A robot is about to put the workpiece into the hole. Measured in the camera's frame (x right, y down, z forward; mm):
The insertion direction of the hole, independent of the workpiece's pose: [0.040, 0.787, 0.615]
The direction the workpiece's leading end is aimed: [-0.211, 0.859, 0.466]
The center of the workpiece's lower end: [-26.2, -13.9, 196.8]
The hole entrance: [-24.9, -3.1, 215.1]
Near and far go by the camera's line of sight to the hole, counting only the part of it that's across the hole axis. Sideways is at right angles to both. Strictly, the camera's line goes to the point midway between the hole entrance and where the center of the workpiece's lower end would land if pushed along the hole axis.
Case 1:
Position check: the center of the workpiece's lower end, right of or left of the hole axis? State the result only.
left
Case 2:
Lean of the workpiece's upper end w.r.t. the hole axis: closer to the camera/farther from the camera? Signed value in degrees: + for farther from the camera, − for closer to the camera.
7
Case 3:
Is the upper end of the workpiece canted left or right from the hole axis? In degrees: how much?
right, 16°
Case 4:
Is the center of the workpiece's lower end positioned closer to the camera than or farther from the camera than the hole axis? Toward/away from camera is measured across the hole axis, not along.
closer
